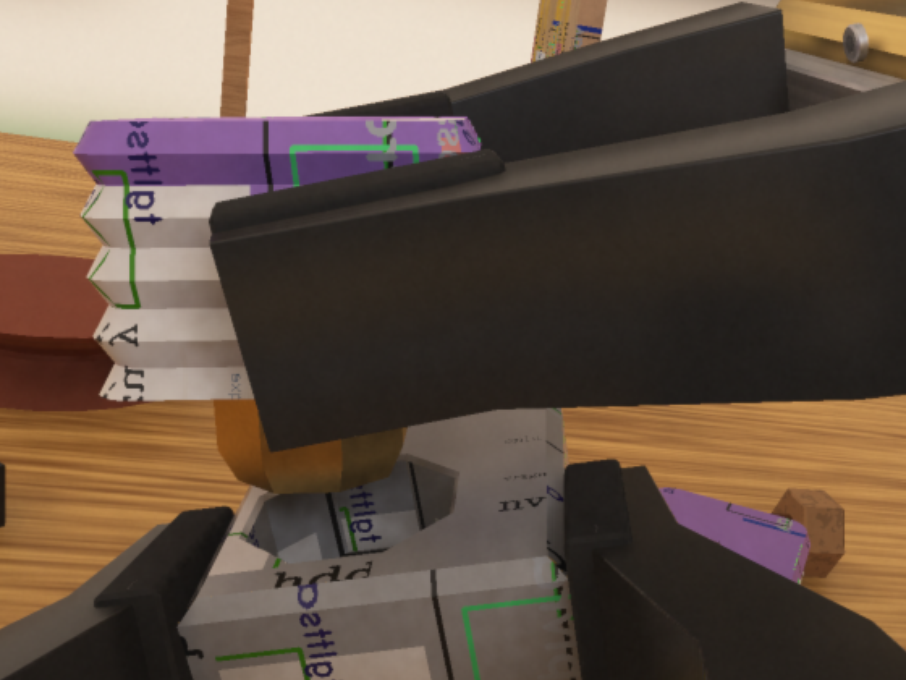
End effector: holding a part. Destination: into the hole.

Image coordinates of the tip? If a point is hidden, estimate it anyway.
x=318, y=468
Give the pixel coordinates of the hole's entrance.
x=352, y=504
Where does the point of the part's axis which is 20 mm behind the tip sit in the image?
x=308, y=306
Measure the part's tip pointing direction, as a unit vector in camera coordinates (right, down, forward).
[0.00, 0.97, 0.26]
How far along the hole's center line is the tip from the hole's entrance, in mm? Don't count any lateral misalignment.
4.3 mm
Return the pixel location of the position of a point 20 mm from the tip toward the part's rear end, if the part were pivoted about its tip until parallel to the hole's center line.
x=281, y=313
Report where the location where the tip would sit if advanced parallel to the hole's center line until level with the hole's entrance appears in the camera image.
x=325, y=499
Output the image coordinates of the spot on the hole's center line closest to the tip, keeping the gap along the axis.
x=345, y=472
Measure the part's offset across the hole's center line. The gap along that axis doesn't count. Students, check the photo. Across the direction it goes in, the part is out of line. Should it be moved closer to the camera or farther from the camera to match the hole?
Closer
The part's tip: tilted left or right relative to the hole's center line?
left
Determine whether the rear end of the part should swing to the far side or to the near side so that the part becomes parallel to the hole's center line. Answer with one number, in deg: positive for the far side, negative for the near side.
-6
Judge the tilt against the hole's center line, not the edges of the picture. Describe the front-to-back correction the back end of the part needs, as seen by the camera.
Leaning toward the camera
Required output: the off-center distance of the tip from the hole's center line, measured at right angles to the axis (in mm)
4.2
